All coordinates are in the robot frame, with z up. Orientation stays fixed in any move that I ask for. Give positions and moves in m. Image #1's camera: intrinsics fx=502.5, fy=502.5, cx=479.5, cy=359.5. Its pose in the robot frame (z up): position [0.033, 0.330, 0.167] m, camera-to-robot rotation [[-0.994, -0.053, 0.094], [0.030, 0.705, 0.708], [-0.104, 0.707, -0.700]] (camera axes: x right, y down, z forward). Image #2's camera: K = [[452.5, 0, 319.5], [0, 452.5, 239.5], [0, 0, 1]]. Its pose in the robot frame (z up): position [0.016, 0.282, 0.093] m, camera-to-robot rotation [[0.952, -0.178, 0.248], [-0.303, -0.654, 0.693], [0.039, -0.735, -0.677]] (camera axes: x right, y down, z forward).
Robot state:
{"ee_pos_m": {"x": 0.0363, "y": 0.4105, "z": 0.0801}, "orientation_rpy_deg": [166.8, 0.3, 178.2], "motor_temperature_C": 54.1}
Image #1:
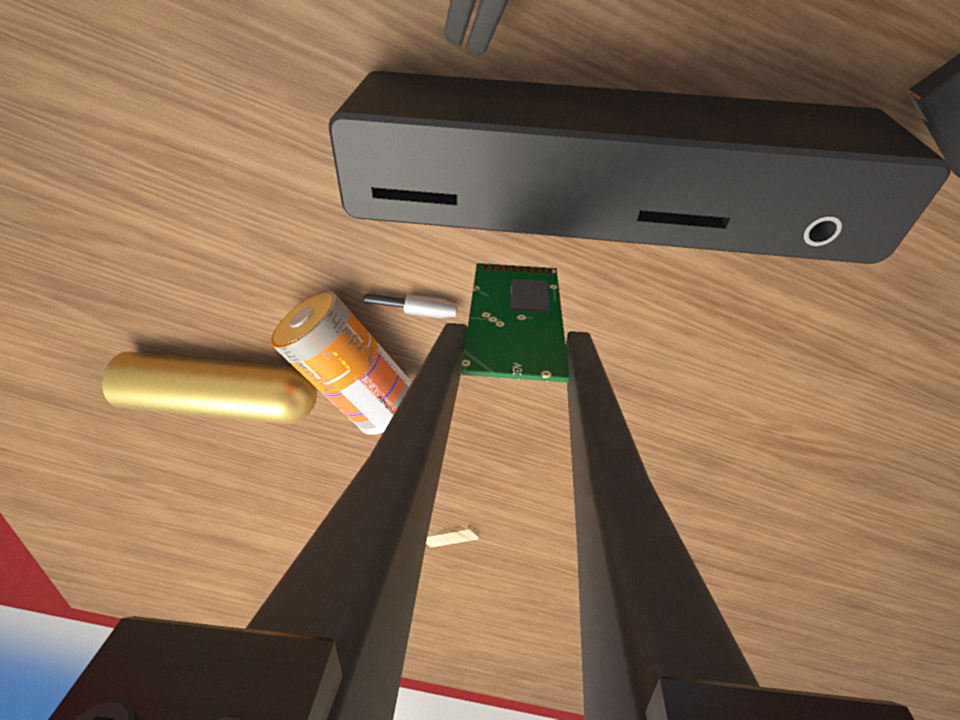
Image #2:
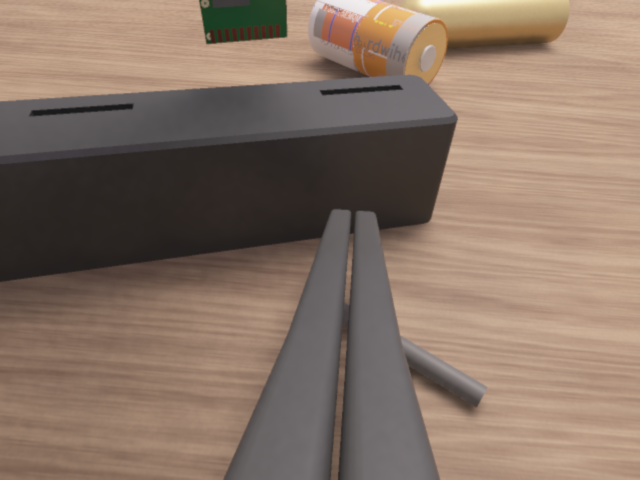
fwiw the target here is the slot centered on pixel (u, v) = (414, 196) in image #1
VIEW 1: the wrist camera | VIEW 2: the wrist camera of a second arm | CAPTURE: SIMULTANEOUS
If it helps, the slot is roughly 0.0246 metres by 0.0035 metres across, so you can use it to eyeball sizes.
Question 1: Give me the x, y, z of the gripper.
{"x": 0.0363, "y": 0.4105, "z": 0.0801}

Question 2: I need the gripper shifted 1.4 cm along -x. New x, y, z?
{"x": 0.0223, "y": 0.4105, "z": 0.0801}
